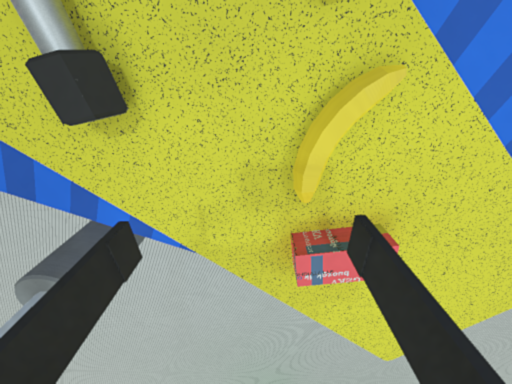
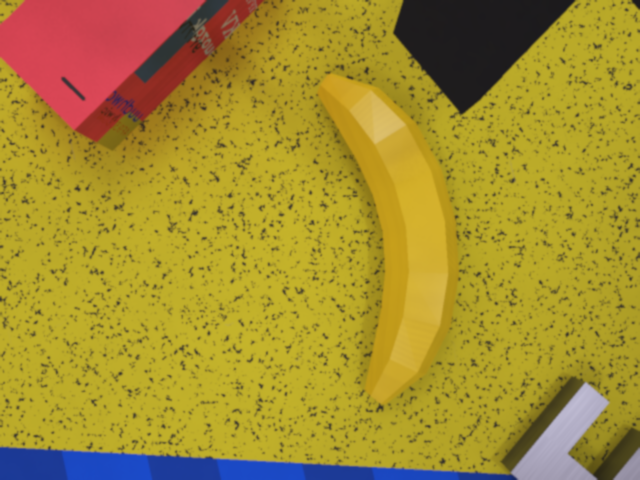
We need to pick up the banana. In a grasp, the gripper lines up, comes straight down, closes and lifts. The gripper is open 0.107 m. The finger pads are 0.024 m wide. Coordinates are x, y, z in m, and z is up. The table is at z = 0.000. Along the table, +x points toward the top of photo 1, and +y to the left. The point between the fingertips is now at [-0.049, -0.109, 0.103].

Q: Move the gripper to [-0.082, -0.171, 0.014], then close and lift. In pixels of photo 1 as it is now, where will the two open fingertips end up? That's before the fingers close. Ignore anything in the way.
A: [257, 204] and [370, 201]

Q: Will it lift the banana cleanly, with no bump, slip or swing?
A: No.
